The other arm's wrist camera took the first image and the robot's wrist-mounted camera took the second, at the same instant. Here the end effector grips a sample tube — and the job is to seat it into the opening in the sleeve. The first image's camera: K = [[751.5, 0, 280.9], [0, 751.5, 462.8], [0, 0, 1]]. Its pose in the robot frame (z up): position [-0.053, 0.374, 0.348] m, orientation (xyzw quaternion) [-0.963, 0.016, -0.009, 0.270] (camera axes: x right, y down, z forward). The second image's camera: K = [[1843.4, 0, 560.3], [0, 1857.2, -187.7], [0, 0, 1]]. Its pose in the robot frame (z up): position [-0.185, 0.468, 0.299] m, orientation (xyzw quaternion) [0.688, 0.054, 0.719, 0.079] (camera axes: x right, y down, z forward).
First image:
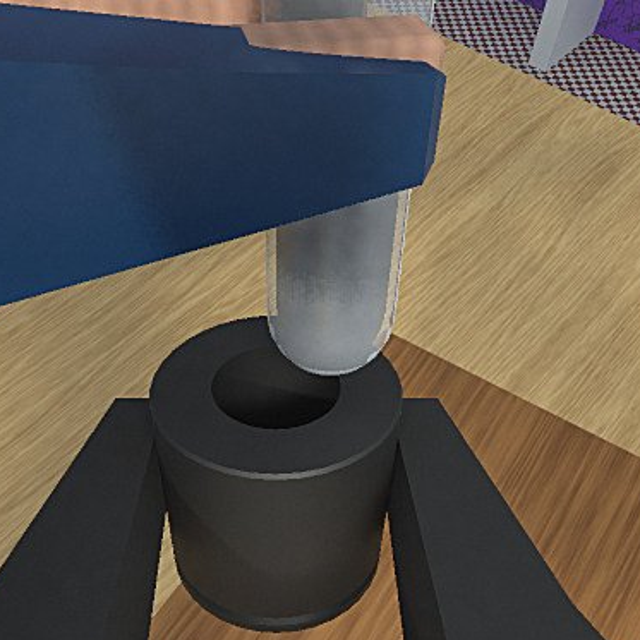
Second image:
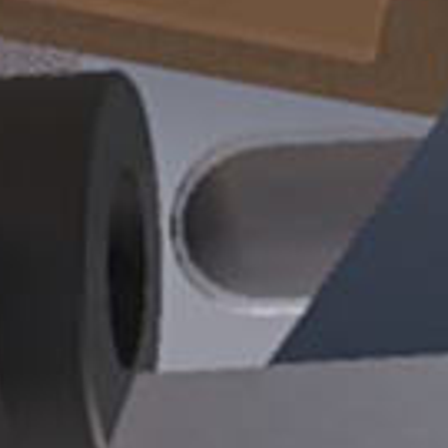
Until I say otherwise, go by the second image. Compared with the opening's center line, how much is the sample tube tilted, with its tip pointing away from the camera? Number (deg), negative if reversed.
0
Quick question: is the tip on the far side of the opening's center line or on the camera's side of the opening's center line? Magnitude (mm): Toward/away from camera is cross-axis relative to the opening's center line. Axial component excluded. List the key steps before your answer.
The second image: tip at (172, 227), opening at (127, 266)
The first image: tip at (327, 361), opening at (276, 385)
Let g be the gap along the axis, d the offset away from the second image's camera, and s the offset downward in the second image
s ≈ -2.7 mm
In the second image it looks 3.3 mm out along the axis: 0.98 g + 0.2 d = 3.3
In the first image it looks 5.8 mm across the axis (right is positive): 0.97 d - 0.23 s = 5.8
Solving: g = 2.3 mm, d = 5.3 mm
=> Far side, 5.3 mm
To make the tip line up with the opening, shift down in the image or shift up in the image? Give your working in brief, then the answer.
Tip at (172, 227), opening at (127, 266)
Gap along the axis ≈ 2.3 mm
Pushed straight in, it lands at (141, 228)
Its miss has a component of 36.9 px up in the image
Scale that way ≈ 13.9 px/mm
Offset = 36.9 / 13.9 = 2.7 mm
=> Down
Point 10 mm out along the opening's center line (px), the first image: (275, 309)
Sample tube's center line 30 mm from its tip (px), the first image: (343, 71)
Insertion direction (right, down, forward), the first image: [0.00, 0.70, 0.71]
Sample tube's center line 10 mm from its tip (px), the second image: (304, 219)
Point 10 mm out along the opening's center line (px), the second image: (266, 258)
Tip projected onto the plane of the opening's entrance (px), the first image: (327, 377)
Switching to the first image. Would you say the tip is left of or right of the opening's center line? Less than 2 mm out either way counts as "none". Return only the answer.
Right
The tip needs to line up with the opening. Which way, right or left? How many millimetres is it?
Left, 5.7 mm
